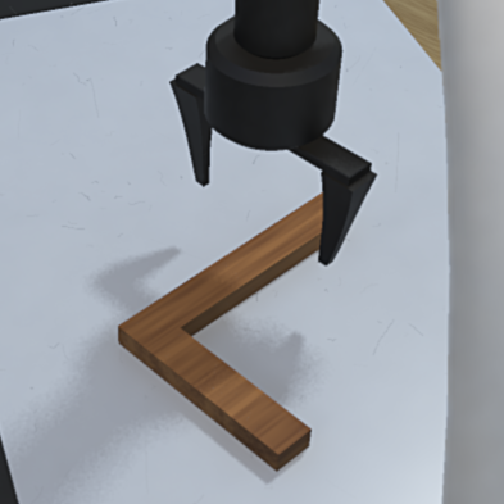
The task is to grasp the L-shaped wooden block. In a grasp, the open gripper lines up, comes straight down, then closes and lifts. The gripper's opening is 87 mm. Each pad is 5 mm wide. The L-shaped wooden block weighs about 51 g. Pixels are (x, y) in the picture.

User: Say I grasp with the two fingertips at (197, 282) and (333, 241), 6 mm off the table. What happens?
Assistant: A finger hits the L-shaped wooden block on the way in.
